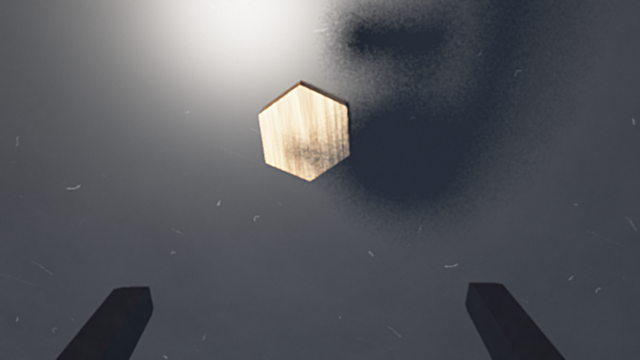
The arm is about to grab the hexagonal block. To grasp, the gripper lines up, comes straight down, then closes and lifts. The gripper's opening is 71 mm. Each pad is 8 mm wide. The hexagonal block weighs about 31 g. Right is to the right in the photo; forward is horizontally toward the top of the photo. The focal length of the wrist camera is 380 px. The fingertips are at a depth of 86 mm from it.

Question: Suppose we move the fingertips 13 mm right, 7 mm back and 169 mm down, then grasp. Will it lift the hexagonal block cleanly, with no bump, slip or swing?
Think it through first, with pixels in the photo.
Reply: Open fingertips: [274, 129] and [384, 128]
Their height above the table: 12 mm
Way in: a finger hits the hexagonal block at [273, 128].
Answer: No

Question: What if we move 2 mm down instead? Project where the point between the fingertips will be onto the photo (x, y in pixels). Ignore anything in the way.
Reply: [310, 289]

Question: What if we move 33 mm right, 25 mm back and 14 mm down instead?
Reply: [426, 331]

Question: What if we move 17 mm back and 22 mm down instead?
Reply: [311, 290]

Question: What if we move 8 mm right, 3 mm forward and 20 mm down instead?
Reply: [340, 238]

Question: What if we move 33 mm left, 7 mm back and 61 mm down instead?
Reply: [223, 203]
